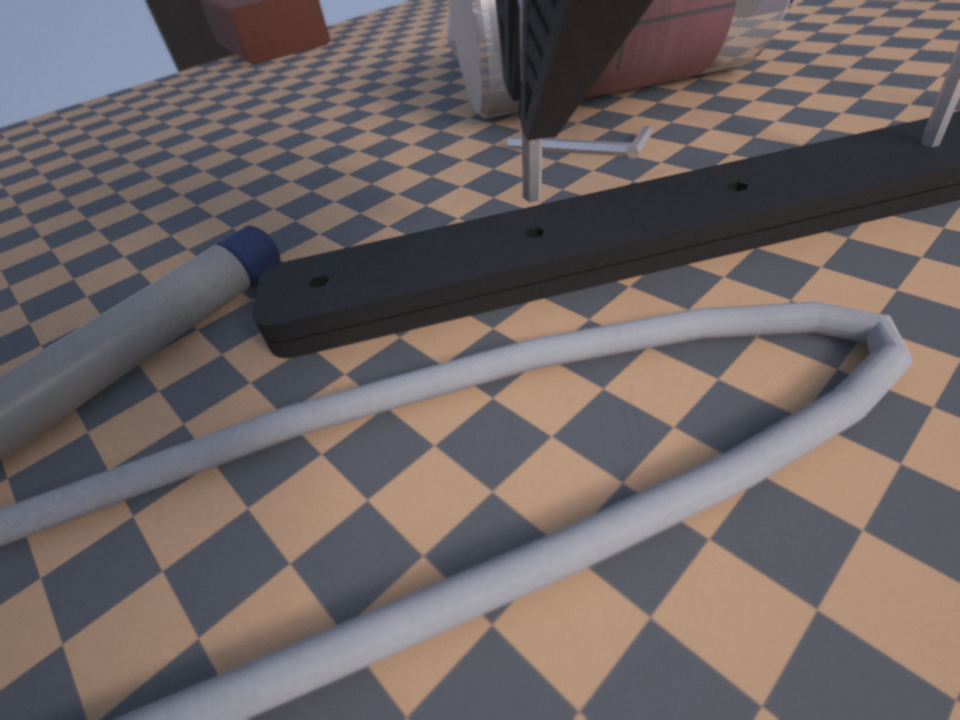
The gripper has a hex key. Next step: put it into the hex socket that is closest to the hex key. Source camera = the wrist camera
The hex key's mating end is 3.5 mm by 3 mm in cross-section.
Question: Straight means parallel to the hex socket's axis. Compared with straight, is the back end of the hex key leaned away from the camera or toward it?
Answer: Toward the camera
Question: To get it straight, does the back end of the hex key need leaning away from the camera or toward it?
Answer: Away from the camera
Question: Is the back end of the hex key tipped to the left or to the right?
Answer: right
